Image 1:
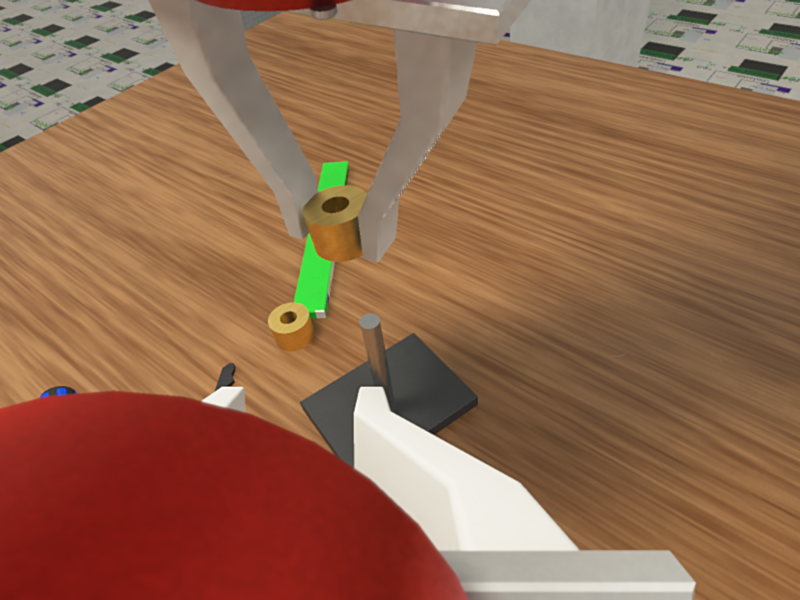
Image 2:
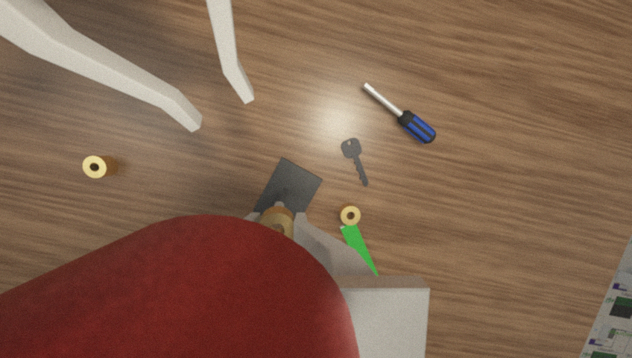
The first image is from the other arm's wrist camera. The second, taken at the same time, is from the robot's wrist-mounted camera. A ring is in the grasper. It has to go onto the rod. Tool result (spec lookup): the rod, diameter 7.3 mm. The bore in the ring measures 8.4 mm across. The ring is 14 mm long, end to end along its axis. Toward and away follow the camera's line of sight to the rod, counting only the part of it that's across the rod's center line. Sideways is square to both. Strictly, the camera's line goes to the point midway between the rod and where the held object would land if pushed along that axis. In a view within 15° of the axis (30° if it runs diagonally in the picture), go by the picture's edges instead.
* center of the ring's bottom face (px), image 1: [346, 241]
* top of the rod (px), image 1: [369, 321]
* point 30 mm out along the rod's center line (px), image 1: [356, 258]
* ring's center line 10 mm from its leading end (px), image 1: [338, 215]
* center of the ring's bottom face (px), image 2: [277, 222]
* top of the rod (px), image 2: [279, 206]
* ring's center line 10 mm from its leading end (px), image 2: [276, 228]
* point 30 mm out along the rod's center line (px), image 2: [274, 218]
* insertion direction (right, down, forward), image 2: [-0.06, -0.14, 0.99]
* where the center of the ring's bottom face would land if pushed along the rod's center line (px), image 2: [282, 206]
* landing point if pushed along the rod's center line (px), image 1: [363, 318]
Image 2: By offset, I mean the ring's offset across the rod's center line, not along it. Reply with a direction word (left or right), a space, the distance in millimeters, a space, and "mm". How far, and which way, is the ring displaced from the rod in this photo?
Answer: right 2.6 mm
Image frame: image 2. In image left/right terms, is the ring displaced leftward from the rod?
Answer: No
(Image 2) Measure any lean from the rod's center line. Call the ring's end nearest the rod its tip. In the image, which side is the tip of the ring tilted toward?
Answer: Left
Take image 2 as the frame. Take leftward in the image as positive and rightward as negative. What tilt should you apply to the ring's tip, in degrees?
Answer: -3.7°
